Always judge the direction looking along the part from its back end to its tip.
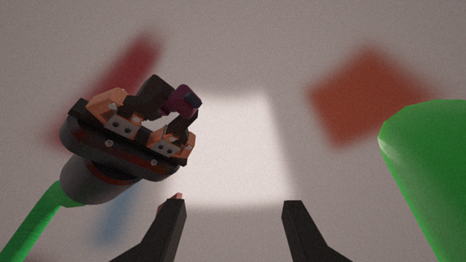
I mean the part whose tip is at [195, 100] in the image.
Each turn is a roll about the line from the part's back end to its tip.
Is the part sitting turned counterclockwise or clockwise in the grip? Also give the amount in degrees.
9 degrees counterclockwise
